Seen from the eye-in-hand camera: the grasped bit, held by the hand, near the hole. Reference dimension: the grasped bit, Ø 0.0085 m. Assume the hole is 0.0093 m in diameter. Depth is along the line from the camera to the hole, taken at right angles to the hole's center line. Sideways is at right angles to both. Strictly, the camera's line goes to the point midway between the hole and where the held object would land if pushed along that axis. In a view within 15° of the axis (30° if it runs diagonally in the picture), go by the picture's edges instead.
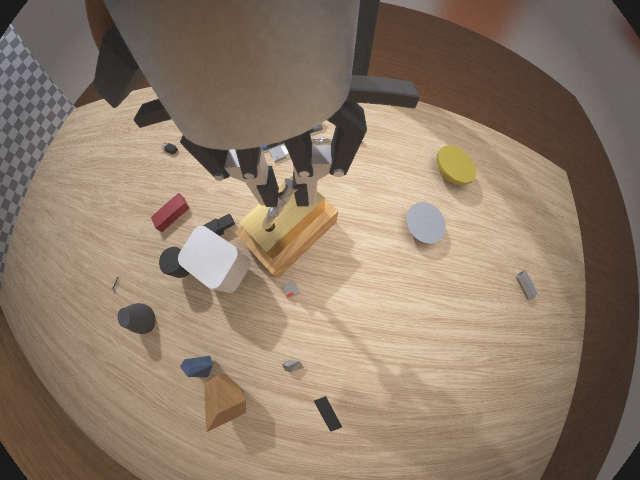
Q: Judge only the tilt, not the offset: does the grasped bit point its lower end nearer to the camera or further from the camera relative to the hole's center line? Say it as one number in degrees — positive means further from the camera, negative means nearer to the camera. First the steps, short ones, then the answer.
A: Lower end at [266, 224]
50 mm back along its center line: [275, 209]
If it were straight, that would be at [251, 198]
The difference has a component of 18.6 px nearer to the camera
At about 1.25 px/mm, that's 18.6 / 1.25 = 14.9 mm
Its rear end leans asin(14.9 / 50) = 17° that way, so its lower end points further from the camera
Final answer: +17
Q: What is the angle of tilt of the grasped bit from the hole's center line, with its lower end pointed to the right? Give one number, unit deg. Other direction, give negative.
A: -13
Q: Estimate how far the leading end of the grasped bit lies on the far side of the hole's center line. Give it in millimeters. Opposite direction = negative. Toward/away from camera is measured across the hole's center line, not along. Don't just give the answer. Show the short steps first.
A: Lower end at [266, 224], hole at [269, 226]
Gap along the axis ≈ 13.2 mm
Pushed straight in, it lands at [269, 229]
Its miss has a component of 2.7 px nearer to the camera
Scale that way ≈ 0.97 px/mm
Offset = 2.7 / 0.97 = 2.8 mm
Final answer: -2.8
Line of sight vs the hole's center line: 24 degrees
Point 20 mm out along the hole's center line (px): [264, 218]
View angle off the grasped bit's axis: 14 degrees
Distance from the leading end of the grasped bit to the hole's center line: 3.2 mm
